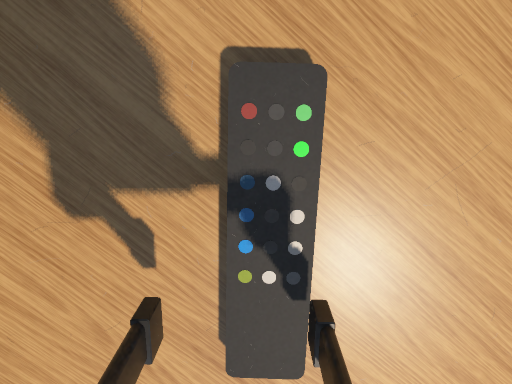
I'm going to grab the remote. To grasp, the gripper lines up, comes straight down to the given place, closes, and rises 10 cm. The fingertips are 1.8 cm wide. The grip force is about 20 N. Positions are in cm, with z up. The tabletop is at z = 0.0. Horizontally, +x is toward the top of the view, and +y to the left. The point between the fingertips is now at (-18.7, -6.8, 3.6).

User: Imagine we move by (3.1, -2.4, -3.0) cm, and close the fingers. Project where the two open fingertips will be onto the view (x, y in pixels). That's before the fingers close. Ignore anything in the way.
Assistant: (221, 230) and (349, 232)

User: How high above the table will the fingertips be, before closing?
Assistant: 0.6 cm

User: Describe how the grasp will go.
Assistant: It's held firmly, and lifts cleanly.
